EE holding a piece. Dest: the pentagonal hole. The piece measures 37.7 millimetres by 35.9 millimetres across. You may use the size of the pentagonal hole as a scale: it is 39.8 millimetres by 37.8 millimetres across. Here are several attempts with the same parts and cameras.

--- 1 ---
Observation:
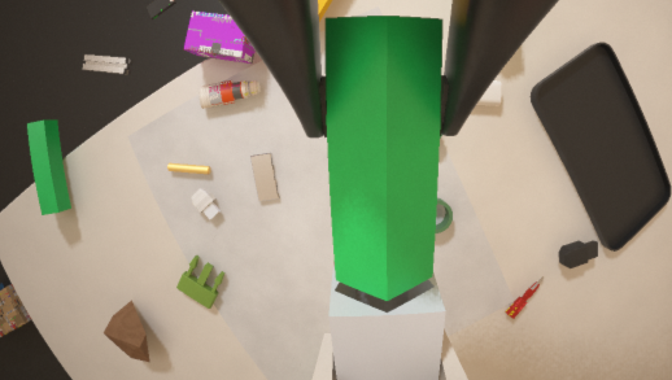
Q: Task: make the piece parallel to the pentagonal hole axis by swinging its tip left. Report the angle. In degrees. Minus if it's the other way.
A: 0
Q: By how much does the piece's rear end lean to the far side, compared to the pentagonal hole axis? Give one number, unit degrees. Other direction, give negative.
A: 0
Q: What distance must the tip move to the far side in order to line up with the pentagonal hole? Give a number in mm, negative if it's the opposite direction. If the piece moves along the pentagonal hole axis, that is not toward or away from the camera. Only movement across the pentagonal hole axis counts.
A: 0
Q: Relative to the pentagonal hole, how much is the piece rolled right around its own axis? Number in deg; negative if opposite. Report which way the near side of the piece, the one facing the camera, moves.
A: 0
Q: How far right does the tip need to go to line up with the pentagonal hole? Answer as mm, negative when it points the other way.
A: 0
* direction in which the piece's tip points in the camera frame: [-0.01, 0.97, 0.24]
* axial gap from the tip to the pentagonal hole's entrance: 5 mm

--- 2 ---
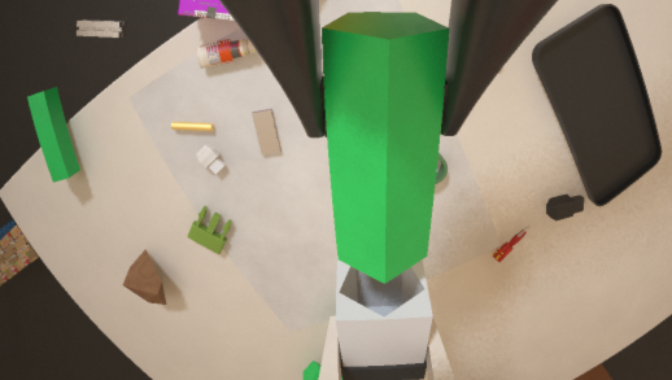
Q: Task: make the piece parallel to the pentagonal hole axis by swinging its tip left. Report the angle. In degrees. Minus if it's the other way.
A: 0
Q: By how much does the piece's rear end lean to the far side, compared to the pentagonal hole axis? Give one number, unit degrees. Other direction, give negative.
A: 0
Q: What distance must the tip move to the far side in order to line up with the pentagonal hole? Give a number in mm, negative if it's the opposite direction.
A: 0
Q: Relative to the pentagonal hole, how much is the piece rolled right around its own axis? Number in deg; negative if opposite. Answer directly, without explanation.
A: 0
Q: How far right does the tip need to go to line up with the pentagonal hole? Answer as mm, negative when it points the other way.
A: 0
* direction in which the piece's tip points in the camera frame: [-0.03, 0.88, 0.48]
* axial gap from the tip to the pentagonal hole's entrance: 23 mm

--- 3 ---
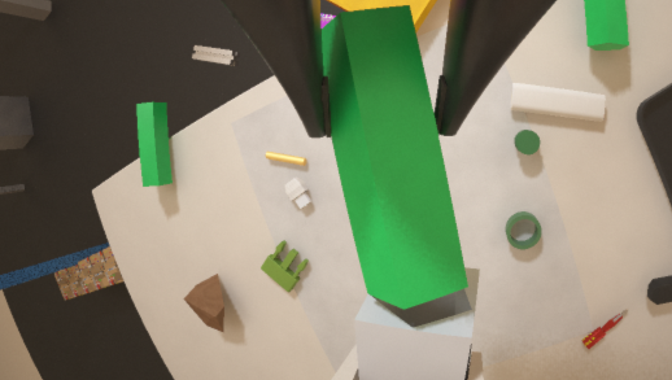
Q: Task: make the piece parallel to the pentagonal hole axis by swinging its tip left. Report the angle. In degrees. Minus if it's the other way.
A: 14
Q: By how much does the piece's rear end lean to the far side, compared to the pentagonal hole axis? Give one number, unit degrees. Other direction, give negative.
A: 14
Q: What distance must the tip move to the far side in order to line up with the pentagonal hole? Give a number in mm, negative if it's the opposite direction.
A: 8
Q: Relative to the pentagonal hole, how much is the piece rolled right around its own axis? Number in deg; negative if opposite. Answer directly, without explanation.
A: -4
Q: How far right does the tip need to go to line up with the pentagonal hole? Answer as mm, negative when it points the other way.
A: 1
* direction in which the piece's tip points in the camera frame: [0.21, 0.98, -0.02]
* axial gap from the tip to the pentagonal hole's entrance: 11 mm

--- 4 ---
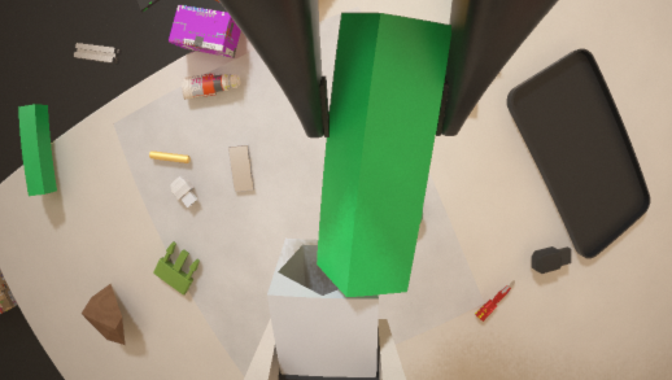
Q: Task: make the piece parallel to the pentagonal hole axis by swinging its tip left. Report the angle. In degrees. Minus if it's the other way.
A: -5
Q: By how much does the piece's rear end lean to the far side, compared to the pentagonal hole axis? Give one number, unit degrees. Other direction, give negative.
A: 0
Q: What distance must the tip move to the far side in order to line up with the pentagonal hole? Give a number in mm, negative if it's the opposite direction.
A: 10
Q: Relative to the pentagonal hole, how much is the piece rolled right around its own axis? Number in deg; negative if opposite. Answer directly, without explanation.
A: -22
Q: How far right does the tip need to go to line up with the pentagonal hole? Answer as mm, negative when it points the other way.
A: -16
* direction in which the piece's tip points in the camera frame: [-0.14, 0.97, 0.21]
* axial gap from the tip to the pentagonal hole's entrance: 4 mm

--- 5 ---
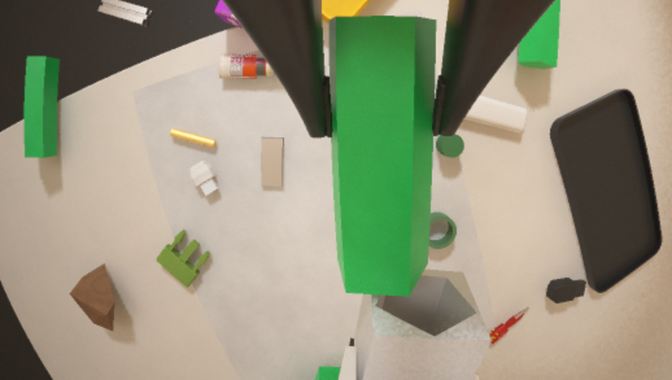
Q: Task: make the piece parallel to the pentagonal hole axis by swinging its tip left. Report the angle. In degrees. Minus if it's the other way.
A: 11
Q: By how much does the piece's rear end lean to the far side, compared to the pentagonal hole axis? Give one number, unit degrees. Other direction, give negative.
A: -2
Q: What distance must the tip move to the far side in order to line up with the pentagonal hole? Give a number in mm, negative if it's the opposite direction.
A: -7
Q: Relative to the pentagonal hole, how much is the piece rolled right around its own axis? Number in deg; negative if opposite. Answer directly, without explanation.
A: 28
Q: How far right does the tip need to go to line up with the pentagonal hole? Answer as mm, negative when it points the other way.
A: 20
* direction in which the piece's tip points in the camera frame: [-0.01, 0.97, 0.24]
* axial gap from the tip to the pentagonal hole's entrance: 4 mm

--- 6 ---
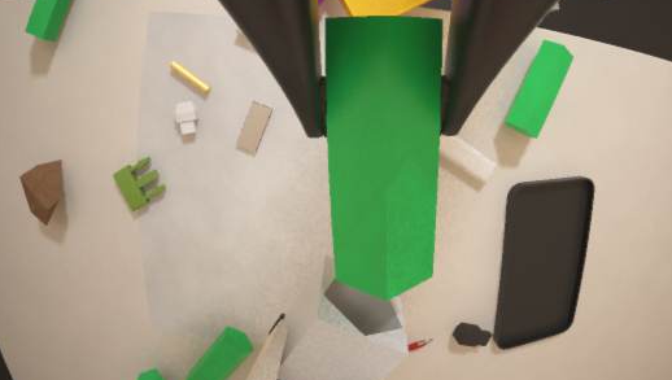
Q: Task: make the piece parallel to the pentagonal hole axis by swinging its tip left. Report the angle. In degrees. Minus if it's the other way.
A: 30
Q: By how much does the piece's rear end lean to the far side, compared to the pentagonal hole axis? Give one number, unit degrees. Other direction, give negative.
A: -13
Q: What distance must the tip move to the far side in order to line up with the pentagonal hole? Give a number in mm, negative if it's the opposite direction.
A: 7
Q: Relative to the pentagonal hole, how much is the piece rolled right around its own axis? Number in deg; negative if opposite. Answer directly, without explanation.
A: 0
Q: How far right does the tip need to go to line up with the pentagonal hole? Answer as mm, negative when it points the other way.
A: 2
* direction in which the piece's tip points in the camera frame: [-0.01, 0.97, 0.24]
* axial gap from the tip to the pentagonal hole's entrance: 24 mm

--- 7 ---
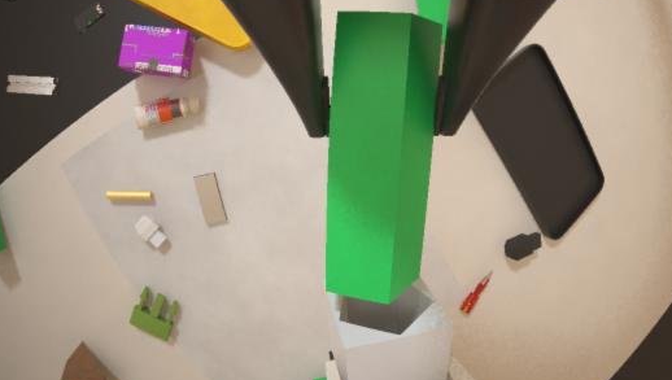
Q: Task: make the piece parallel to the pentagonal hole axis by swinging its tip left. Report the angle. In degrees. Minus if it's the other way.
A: -4
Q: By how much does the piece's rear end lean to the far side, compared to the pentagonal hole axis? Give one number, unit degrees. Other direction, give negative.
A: 5
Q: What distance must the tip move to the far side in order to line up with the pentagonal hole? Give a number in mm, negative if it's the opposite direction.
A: 1
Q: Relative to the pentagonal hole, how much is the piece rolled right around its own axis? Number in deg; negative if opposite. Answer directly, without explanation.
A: 5
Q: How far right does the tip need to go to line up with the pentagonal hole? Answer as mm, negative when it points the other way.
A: 6
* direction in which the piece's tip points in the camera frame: [-0.08, 0.99, 0.15]
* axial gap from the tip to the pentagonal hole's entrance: 14 mm

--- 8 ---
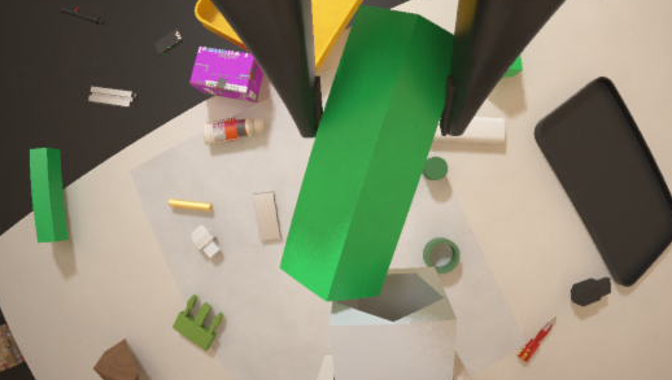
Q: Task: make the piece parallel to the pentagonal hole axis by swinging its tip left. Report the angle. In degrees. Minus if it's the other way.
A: -18
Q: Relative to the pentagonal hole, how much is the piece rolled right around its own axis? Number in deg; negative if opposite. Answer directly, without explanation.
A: 0
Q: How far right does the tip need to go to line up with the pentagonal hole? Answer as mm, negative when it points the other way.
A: 22
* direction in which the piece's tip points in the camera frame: [-0.31, 0.95, 0.05]
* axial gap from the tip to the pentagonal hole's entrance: 7 mm
